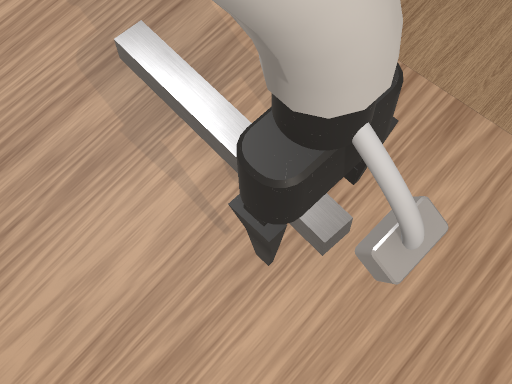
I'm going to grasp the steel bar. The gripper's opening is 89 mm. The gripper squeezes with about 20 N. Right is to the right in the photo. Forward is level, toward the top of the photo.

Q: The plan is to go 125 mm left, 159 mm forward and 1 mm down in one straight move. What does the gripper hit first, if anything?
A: Nothing
